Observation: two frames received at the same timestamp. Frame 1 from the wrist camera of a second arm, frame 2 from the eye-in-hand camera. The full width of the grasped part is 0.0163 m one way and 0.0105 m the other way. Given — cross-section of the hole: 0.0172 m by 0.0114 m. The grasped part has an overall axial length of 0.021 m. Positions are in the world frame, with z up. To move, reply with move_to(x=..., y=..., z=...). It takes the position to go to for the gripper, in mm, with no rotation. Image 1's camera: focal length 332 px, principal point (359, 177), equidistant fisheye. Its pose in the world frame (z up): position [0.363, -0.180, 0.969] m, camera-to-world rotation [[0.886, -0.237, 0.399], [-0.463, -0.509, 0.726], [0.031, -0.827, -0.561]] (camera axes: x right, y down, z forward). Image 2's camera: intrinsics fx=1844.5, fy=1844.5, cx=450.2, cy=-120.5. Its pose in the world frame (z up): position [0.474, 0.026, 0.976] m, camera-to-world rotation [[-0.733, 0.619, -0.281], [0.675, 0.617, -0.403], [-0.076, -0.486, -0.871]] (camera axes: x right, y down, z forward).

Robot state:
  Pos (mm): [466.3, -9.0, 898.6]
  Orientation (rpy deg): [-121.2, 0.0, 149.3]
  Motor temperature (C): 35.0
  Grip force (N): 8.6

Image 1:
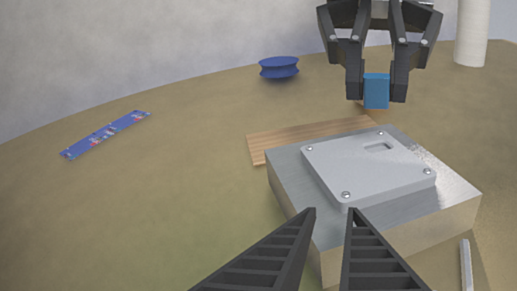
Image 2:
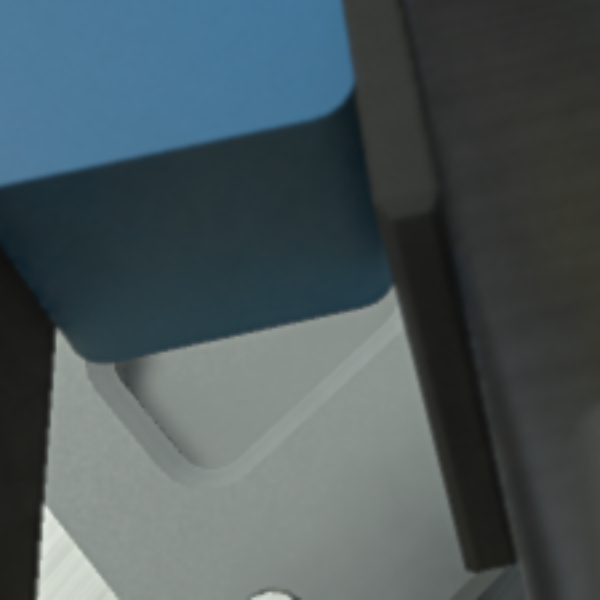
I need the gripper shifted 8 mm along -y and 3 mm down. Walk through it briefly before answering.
Now at [466.3, -9.0, 898.6]
Move by [0.0, -8.0, -3.0]
x: 466.3 + 0.0 = 466.3
y: -9.0 - 8.0 = -17.0
z: 898.6 - 3.0 = 895.6
Answer: move_to(x=466.3, y=-17.0, z=895.6)
